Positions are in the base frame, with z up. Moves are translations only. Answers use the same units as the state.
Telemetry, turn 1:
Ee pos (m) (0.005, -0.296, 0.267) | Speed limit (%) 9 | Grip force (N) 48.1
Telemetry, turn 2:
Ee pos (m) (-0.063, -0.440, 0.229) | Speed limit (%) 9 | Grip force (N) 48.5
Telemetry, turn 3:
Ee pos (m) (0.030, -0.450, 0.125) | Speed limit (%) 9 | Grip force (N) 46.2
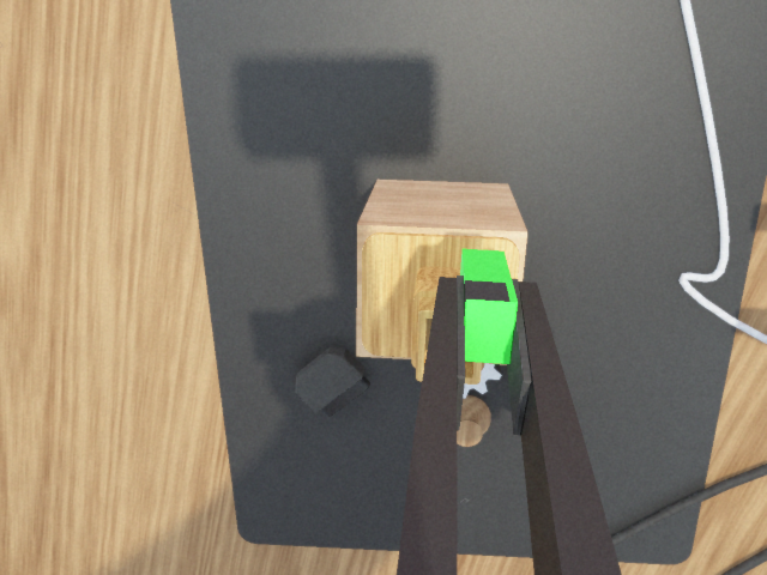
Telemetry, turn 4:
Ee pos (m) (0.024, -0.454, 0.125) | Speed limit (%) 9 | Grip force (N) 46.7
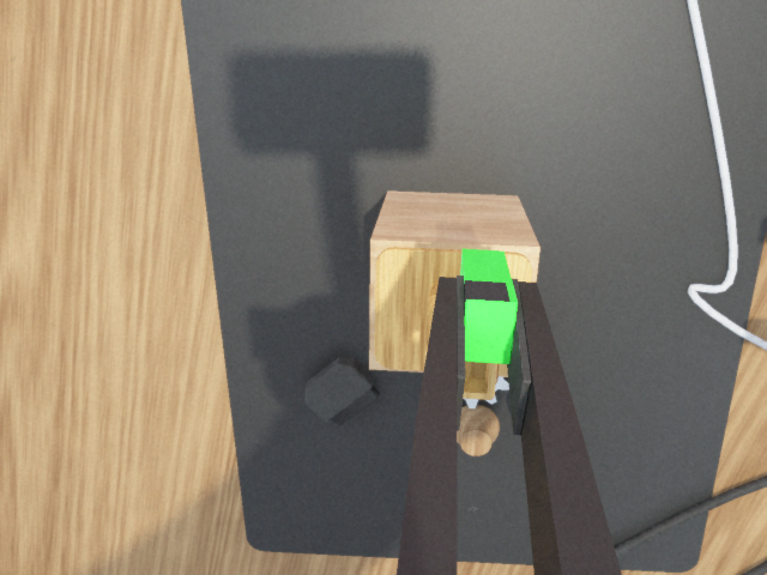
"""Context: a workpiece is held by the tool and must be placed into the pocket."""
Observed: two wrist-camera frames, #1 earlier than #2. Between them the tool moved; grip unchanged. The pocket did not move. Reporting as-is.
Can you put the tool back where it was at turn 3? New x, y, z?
(0.030, -0.450, 0.125)
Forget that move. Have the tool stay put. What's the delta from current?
(0.000, 0.000, 0.000)
